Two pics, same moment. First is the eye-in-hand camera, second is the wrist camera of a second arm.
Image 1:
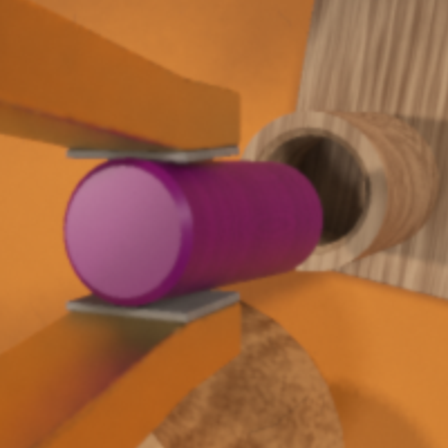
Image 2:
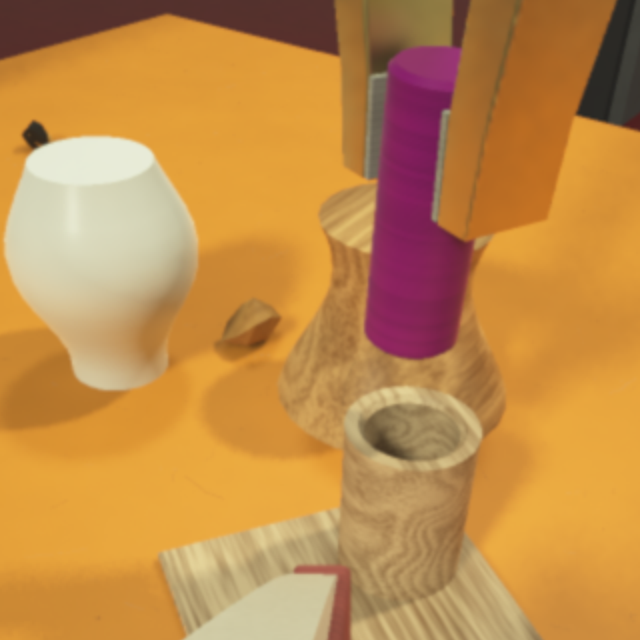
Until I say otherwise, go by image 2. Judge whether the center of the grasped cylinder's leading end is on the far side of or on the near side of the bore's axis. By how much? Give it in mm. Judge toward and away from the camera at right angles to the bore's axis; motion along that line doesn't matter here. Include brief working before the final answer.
Image 2: tip at [410, 335], bore at [413, 426]
Image 1: tip at [271, 217], bore at [308, 191]
Let g be the gap along the axis, d the offset away from image 2's camera, and s the offset to the right in image 2
s ≈ -3.1 mm
In image 2 it looks 21.1 mm out along the axis: 0.8 g + 0.6 d + 0.01 s = 21.1
In image 1 it looks 3.9 mm across the axis (down is positive): 0.64 d - 0.77 s = 3.9
Solving: g = 24.6 mm, d = 2.4 mm
Answer: 2.4 mm to the far side
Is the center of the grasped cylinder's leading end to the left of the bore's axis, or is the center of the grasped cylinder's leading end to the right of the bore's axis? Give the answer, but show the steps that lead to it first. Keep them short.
Tip at [410, 335], bore at [413, 426]
Gap along the axis ≈ 24.6 mm
Pushed straight in, it lands at [401, 419]
Its miss has a component of 12.3 px left
Scale that way ≈ 3.95 px/mm
Offset = 12.3 / 3.95 = 3.1 mm
Answer: Left
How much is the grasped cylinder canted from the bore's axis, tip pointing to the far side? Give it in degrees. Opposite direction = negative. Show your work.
If it were straight, the grasped cylinder would be seen about 59° from end-on
It's seen about 57° from end-on
Its back end leans 59 - 57 = 2° to the near side, so its tip points to the far side
Answer: 2
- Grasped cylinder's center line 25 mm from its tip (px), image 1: [219, 222]
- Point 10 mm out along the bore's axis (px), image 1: [292, 193]
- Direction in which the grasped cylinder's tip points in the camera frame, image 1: [0.45, 0.07, 0.89]
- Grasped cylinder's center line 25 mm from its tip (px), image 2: [423, 238]
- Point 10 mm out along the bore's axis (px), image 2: [416, 393]
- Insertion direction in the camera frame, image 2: [-0.04, 0.75, 0.66]
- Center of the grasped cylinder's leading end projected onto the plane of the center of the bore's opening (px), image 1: [312, 208]
